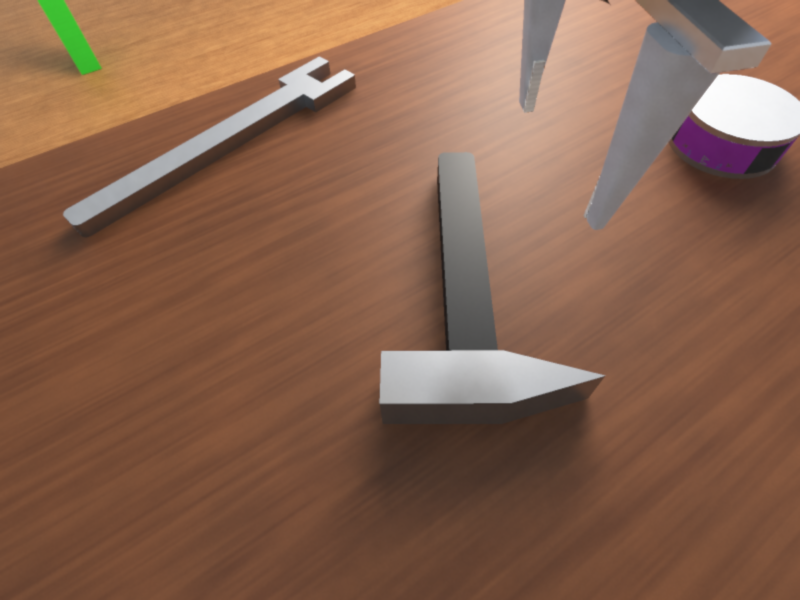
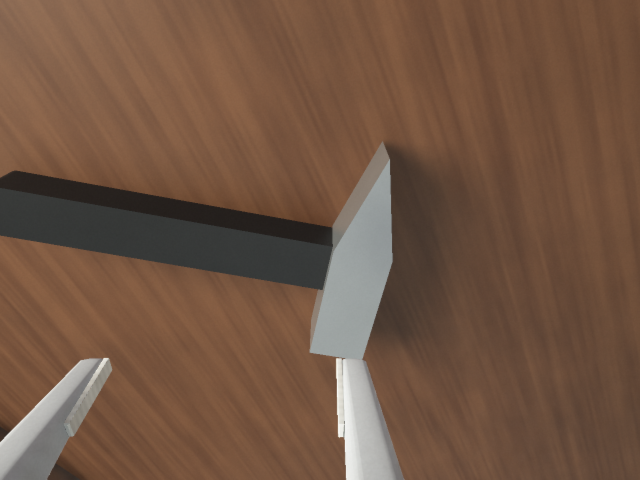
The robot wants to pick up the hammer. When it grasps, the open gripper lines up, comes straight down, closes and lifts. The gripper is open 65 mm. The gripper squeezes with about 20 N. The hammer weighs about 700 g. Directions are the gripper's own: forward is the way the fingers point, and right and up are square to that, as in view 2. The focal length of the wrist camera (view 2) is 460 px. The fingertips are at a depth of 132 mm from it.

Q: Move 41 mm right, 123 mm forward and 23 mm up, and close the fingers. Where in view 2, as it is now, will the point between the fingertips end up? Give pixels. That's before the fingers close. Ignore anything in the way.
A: (350, 156)

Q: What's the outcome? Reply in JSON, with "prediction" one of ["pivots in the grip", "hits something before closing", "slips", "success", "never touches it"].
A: {"prediction": "pivots in the grip"}

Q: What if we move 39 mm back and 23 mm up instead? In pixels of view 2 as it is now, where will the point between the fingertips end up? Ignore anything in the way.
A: (168, 415)

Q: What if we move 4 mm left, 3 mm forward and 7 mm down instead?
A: (215, 374)

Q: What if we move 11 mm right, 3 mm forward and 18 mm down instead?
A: (265, 399)

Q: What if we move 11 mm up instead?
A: (219, 332)

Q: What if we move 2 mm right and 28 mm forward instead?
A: (245, 306)

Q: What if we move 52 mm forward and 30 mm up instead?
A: (243, 197)

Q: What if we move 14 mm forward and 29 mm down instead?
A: (240, 399)
